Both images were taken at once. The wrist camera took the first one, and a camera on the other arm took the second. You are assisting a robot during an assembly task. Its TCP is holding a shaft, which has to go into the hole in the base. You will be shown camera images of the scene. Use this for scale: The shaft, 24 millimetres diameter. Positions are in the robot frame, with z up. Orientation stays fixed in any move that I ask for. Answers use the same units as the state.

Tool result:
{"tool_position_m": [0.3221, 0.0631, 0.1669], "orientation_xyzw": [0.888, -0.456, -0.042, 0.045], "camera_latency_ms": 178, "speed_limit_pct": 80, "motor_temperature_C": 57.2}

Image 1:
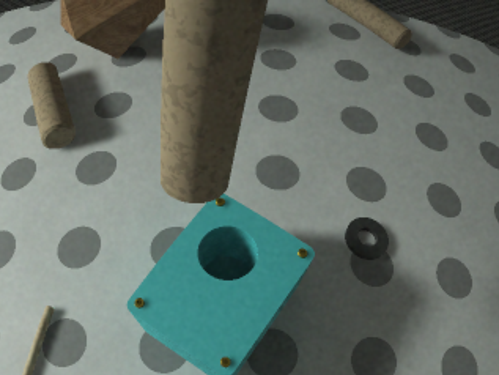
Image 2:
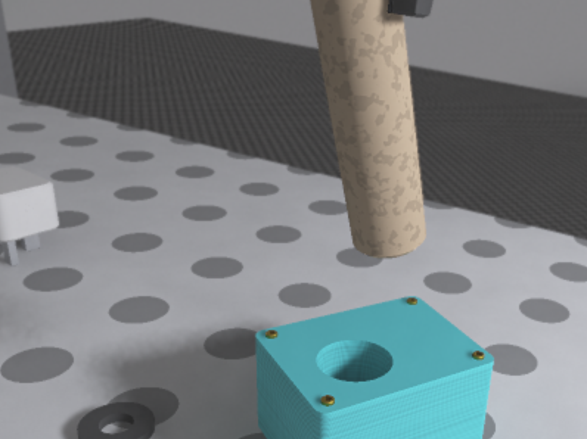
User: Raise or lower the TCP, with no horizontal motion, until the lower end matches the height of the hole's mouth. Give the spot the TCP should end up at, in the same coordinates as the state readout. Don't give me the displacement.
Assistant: [0.3221, 0.0631, 0.1147]

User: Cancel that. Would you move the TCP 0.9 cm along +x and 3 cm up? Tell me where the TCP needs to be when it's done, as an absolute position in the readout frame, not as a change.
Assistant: [0.3311, 0.0631, 0.1969]
